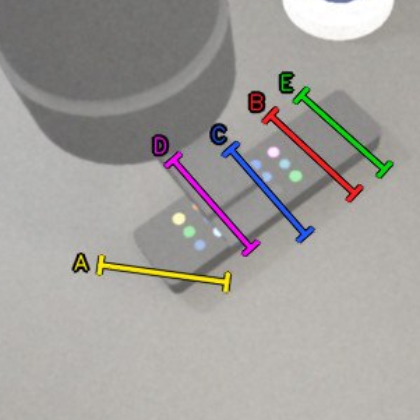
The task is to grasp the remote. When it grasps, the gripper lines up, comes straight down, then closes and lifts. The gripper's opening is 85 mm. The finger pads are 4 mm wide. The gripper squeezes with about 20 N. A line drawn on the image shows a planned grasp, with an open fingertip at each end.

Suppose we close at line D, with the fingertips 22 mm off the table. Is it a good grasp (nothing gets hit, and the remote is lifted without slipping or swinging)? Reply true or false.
false
